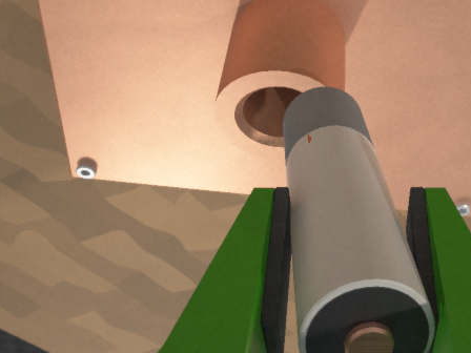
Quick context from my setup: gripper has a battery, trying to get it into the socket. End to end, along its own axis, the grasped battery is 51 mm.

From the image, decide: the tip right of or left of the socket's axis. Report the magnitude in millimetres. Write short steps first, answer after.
Tip at (322, 122), socket at (279, 118)
Gap along the axis ≈ 9.0 mm
Pushed straight in, it lands at (324, 86)
Its miss has a component of 42.3 px right
Scale that way ≈ 5.15 px/mm
Offset = 42.3 / 5.15 = 8.2 mm
So: Right, 8.2 mm

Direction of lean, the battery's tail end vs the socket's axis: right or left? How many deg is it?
Right, 5°

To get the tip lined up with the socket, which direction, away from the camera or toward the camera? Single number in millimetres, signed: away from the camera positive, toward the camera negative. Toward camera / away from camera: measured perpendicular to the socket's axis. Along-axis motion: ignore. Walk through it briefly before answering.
Tip at (322, 122), socket at (279, 118)
Gap along the axis ≈ 9.0 mm
Pushed straight in, it lands at (324, 86)
Its miss has a component of 34.6 px toward the camera
Scale that way ≈ 3.56 px/mm
Offset = 34.6 / 3.56 = 9.7 mm
So: 9.7

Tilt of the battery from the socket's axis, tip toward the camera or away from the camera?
Away

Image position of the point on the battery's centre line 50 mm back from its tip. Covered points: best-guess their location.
(368, 339)

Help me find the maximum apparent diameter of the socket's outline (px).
75 px

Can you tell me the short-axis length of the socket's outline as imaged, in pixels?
50 px

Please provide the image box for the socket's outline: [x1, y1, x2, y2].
[242, 91, 316, 142]

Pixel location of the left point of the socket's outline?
(241, 115)

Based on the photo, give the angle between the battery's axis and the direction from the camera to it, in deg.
27°

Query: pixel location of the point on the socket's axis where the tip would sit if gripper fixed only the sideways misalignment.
(275, 154)
